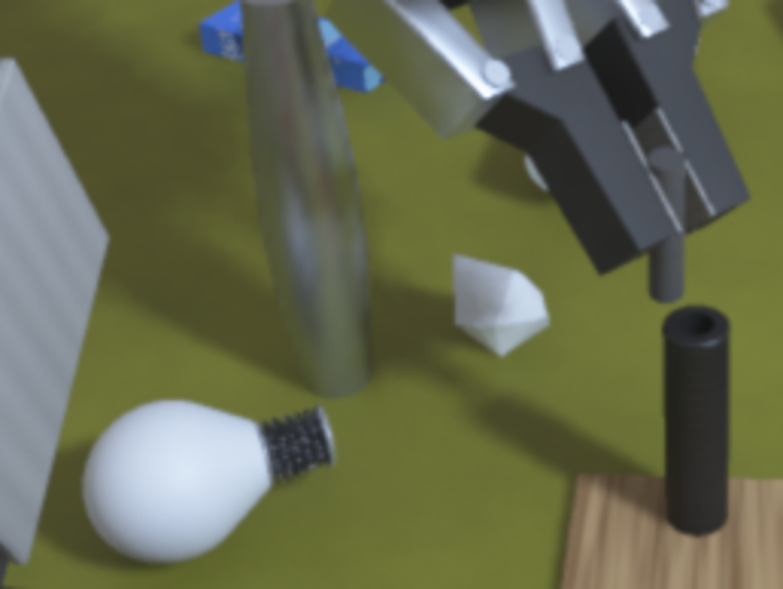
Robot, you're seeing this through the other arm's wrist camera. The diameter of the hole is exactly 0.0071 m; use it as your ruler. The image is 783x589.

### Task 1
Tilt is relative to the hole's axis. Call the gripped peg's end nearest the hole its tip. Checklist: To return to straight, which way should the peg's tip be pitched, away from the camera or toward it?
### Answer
The tip should be pitched 6° toward the camera.

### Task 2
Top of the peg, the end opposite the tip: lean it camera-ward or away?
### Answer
Away

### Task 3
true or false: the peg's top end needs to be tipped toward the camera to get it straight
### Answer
false

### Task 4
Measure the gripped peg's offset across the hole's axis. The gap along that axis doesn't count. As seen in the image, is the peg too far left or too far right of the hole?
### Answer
Too far left

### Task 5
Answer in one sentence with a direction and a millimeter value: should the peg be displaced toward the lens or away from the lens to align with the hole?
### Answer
It should be displaced 7.1 mm toward the lens.

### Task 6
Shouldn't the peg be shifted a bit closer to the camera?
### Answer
Yes
